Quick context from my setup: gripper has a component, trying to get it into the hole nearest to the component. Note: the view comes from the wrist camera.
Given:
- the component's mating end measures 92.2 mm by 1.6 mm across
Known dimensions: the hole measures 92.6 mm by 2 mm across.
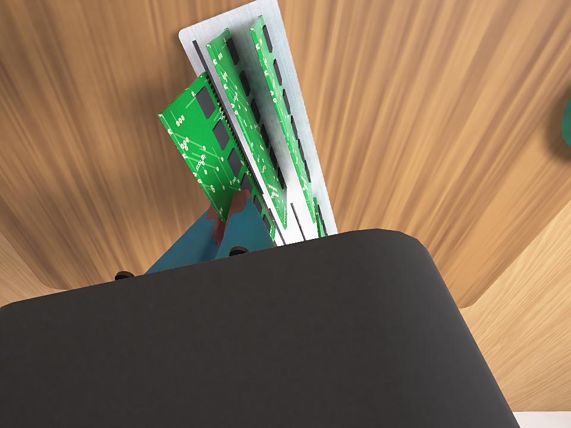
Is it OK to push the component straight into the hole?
Not yet. Swing the component's back end 4 degrees right and 3 degrees towards the camera, pivoting on its leading end. Shift the component 10.9 mm left and 4.0 mm towards the camera. Then guide it straight in.

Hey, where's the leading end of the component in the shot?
(247, 163)

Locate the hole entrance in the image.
(234, 131)

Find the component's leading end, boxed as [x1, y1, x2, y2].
[206, 76, 275, 223]

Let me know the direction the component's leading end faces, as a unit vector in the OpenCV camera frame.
[0.08, -0.66, 0.75]

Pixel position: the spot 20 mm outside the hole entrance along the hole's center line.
(228, 147)

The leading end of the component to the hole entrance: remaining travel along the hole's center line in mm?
23.1 mm

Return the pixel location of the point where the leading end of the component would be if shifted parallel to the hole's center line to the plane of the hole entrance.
(251, 143)

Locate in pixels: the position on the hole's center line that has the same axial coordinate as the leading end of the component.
(227, 150)

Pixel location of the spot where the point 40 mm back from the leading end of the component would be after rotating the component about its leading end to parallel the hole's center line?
(236, 213)

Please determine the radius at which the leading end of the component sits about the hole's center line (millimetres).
11.6 mm
